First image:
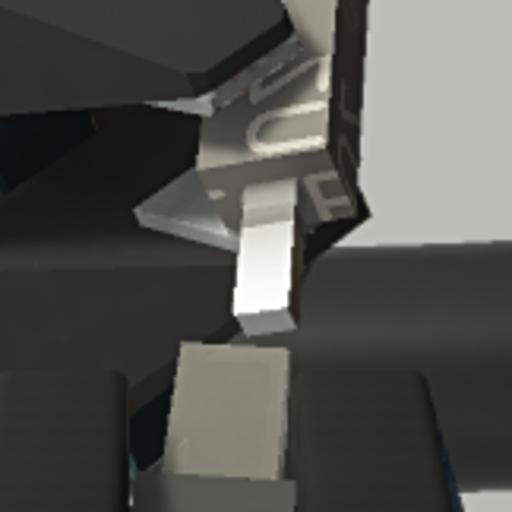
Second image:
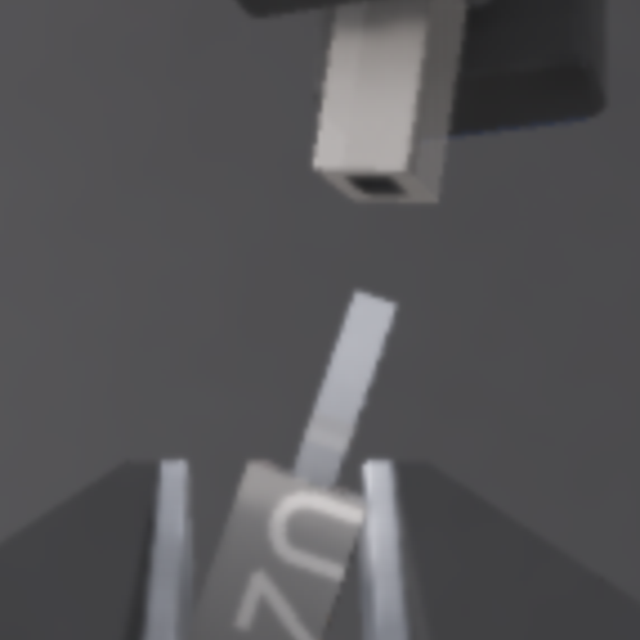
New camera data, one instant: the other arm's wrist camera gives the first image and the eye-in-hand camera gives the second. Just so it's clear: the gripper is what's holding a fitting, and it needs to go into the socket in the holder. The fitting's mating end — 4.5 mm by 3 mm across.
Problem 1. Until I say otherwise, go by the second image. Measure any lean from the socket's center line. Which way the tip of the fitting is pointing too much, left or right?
It points too much to the right.

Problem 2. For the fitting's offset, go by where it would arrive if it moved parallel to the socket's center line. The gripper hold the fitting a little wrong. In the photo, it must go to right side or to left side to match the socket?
Left side

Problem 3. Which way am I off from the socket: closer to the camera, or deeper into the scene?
Deeper into the scene.

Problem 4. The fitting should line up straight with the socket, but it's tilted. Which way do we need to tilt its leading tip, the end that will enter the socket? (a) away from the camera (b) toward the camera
a

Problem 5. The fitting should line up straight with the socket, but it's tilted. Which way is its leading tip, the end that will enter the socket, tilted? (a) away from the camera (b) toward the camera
b
